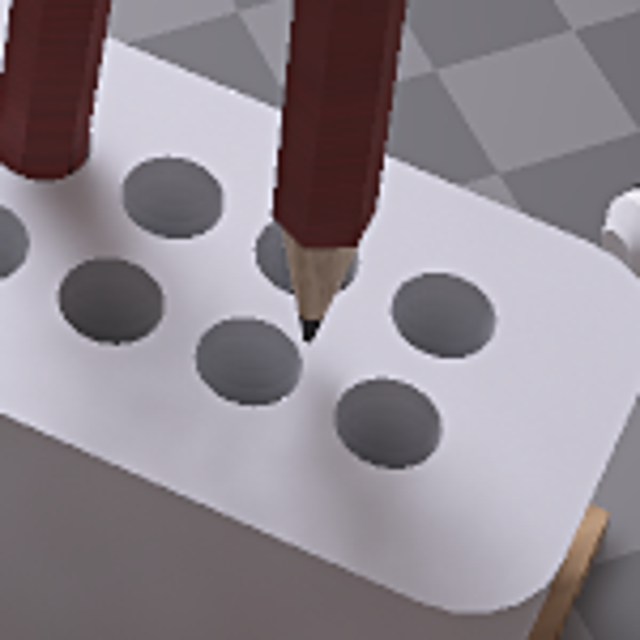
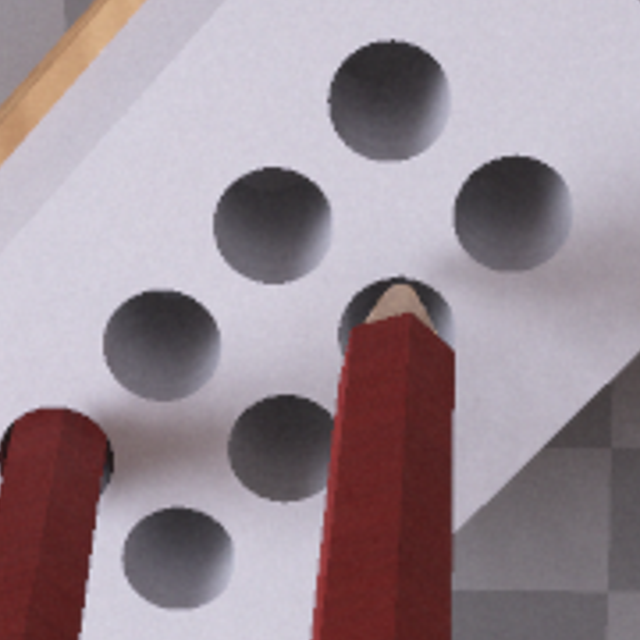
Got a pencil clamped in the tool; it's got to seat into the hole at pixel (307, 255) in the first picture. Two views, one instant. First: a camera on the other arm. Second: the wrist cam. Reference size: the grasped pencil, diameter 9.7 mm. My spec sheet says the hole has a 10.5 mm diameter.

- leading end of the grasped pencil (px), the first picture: (308, 339)
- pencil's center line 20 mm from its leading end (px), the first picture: (325, 199)
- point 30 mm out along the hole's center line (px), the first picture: (363, 53)
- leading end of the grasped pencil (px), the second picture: (401, 280)
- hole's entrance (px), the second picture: (273, 226)
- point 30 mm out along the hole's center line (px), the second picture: (277, 344)
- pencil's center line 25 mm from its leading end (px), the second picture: (394, 402)
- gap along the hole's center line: 2.2 mm
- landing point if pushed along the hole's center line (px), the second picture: (400, 272)
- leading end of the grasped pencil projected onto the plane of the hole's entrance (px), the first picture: (304, 352)

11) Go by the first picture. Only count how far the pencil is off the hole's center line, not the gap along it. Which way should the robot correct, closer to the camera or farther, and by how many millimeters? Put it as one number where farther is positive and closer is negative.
+11.6 mm

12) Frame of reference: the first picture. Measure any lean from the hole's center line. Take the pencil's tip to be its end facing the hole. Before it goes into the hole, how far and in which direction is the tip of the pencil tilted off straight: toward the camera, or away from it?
1.8° toward the camera

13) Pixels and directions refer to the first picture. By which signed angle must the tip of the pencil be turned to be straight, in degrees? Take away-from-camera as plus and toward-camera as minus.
+1.8°

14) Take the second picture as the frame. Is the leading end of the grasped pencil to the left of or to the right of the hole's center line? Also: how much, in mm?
10.5 mm right
